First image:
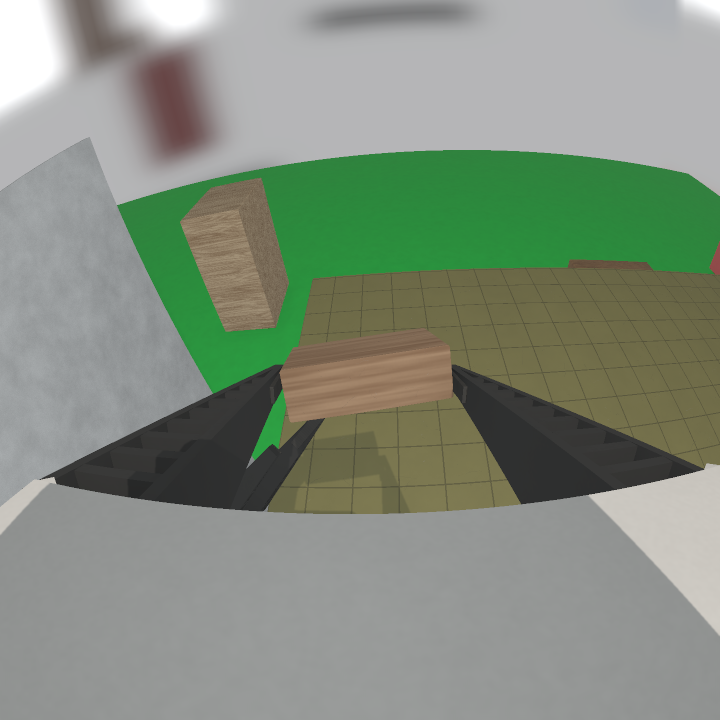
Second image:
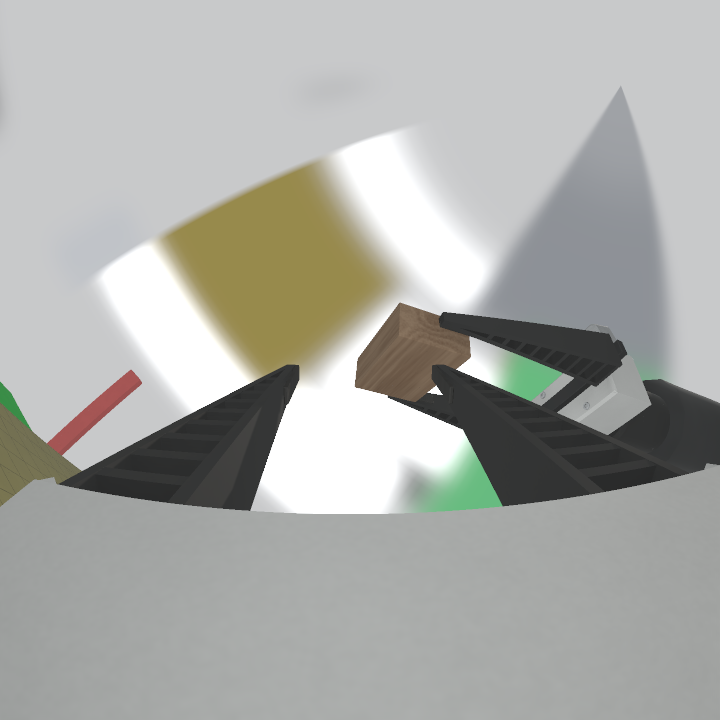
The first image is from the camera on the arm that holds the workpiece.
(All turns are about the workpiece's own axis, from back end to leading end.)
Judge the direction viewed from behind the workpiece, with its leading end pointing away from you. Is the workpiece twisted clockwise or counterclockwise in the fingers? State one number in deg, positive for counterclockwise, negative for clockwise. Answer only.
8
